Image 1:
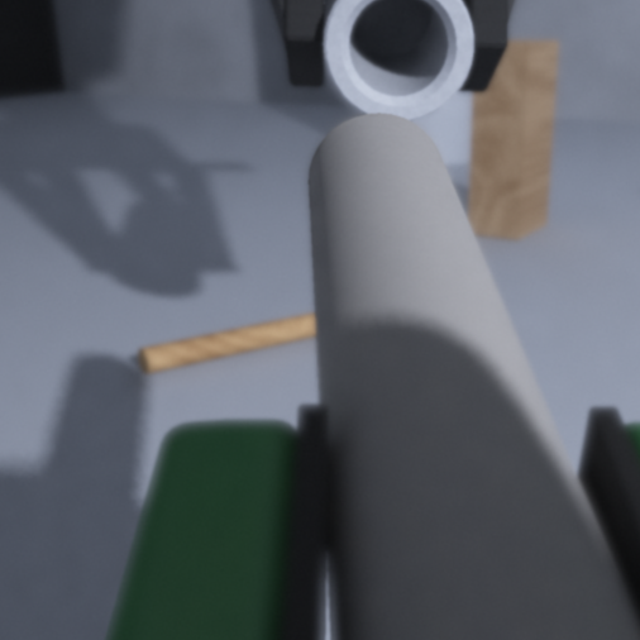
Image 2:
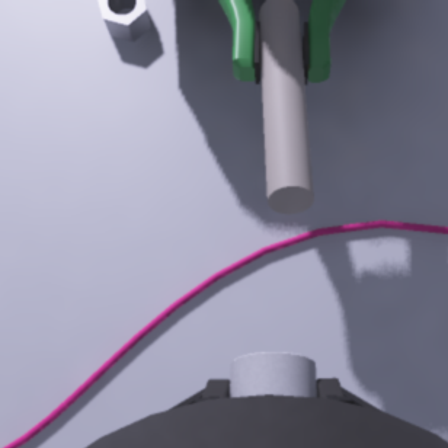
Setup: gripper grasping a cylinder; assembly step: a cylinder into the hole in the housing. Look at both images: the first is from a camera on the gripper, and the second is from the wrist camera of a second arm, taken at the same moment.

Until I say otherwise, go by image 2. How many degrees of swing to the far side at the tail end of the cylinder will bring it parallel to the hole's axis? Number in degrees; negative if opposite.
0
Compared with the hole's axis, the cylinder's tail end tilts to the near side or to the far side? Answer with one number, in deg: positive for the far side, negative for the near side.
0
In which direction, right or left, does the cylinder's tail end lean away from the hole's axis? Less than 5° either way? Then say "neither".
neither
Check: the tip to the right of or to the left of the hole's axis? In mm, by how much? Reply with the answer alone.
right, 5.3 mm
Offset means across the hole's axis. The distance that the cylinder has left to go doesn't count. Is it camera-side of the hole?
No.
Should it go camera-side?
Yes.
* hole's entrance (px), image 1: [399, 48]
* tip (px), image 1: [377, 181]
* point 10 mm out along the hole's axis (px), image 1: [404, 65]
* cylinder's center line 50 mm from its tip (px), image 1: [453, 514]
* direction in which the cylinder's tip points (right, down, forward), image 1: [-0.11, -0.54, 0.83]
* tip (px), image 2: [290, 200]
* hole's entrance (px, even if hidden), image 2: [273, 364]
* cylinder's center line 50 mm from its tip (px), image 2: [282, 69]
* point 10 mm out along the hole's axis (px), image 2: [273, 327]
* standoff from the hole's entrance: 50.4 mm
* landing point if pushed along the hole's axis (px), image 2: [293, 365]
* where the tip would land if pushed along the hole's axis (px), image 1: [362, 59]
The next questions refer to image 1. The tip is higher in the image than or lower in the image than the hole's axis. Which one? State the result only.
lower
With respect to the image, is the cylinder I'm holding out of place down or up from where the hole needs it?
down
